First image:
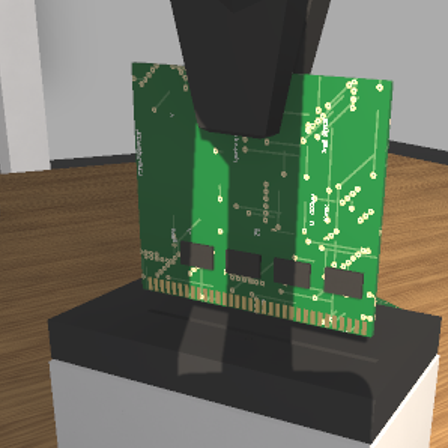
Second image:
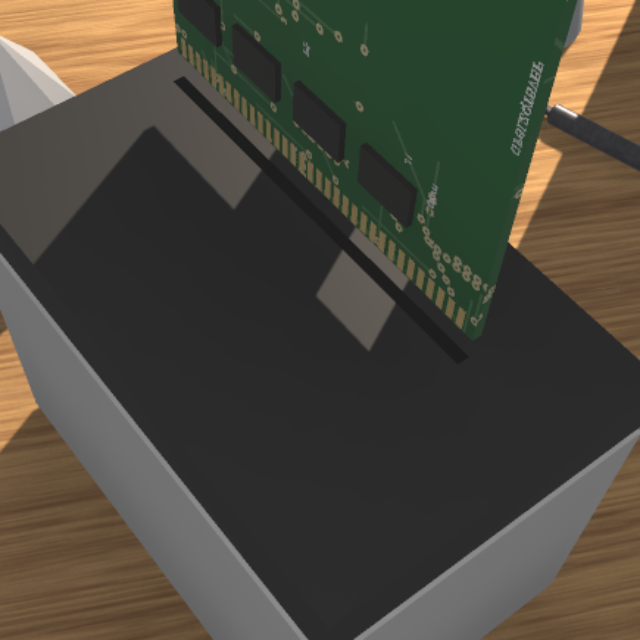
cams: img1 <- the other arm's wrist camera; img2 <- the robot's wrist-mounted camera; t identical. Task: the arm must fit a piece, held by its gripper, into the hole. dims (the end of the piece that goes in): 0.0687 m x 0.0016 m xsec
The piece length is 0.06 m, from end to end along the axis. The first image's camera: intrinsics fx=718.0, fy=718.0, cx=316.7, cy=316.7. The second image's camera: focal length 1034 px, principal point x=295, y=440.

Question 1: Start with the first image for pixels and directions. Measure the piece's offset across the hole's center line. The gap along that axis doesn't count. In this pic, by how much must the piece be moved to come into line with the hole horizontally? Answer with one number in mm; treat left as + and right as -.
-1.3 mm
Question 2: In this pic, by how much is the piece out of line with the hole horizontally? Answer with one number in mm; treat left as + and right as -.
+1.3 mm
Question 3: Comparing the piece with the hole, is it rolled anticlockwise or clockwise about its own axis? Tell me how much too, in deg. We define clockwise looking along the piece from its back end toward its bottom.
0°
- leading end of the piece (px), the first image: x=250, y=311
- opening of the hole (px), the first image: x=255, y=333
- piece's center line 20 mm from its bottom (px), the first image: x=251, y=238
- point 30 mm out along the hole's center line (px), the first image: x=256, y=224
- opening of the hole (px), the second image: x=308, y=207
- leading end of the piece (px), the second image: x=315, y=181
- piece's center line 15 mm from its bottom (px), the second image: x=319, y=99
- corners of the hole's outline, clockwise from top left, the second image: x=175, y=84, x=186, y=78, x=465, y=352, x=453, y=360
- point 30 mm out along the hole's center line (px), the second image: x=314, y=39
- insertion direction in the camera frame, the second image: [-0.01, 0.50, 0.86]
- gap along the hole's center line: 6.4 mm
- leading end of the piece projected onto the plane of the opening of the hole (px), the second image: x=314, y=212
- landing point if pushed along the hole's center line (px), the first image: x=250, y=333
